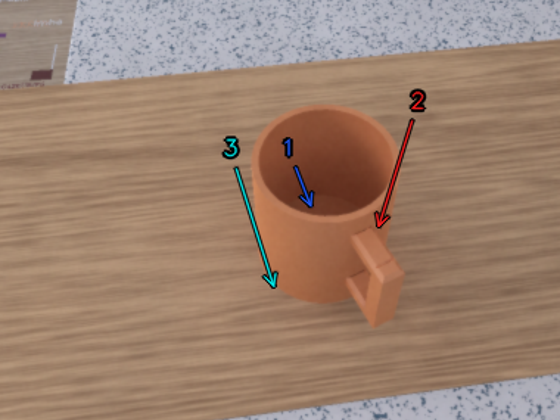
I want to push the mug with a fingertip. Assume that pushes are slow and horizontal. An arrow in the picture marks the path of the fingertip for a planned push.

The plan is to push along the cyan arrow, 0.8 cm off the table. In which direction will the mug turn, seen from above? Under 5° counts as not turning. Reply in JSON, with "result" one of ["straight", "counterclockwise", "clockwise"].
{"result": "counterclockwise"}
